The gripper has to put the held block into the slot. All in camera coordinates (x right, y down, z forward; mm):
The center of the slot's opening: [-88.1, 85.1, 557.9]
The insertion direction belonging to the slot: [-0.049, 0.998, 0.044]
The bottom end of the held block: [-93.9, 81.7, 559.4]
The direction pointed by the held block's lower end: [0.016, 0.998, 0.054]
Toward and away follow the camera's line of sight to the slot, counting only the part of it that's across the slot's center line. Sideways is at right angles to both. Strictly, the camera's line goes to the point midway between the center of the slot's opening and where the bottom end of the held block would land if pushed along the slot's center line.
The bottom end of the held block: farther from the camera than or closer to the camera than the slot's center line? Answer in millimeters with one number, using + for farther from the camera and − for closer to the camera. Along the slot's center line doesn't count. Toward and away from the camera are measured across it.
+2.6

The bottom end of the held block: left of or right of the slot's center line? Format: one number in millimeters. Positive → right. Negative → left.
-5.7

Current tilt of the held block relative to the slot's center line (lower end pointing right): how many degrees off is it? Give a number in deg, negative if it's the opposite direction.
+4

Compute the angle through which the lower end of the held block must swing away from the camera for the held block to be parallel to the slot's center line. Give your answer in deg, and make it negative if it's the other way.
0
